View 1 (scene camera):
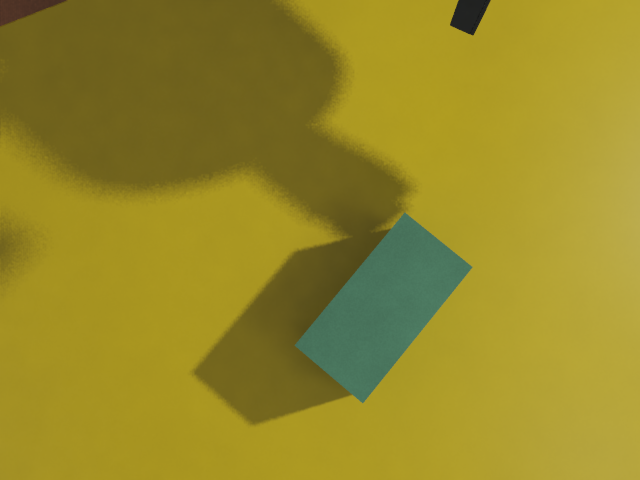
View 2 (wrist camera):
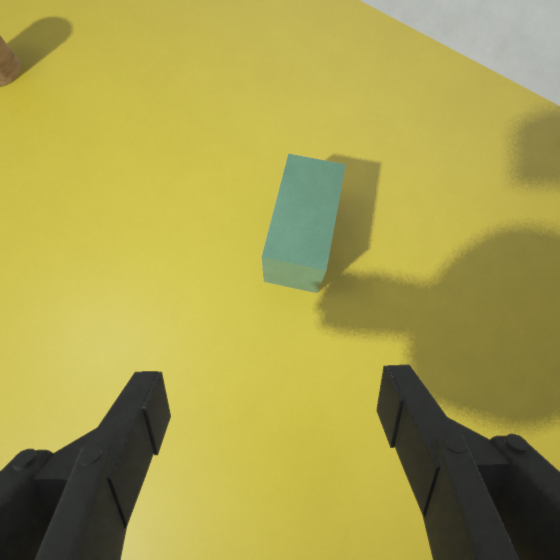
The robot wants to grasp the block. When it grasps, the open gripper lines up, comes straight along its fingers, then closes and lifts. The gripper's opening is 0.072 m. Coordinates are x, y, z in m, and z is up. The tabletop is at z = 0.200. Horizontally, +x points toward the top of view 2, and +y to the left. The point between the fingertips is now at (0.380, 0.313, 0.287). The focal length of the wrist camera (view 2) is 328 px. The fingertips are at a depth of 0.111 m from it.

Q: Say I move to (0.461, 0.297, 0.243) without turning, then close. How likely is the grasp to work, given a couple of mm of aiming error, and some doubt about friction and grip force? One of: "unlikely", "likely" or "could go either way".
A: likely

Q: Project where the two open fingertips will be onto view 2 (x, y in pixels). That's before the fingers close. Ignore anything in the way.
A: (238, 238) and (368, 236)

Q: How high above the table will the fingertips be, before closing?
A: 0.043 m

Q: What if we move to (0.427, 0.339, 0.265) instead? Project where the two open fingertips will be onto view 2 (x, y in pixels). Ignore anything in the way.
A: (136, 283) and (296, 280)

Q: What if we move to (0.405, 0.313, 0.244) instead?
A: (200, 340) and (347, 337)

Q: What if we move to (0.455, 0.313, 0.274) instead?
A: (195, 216) and (353, 214)

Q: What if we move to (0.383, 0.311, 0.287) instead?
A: (174, 383) and (384, 378)
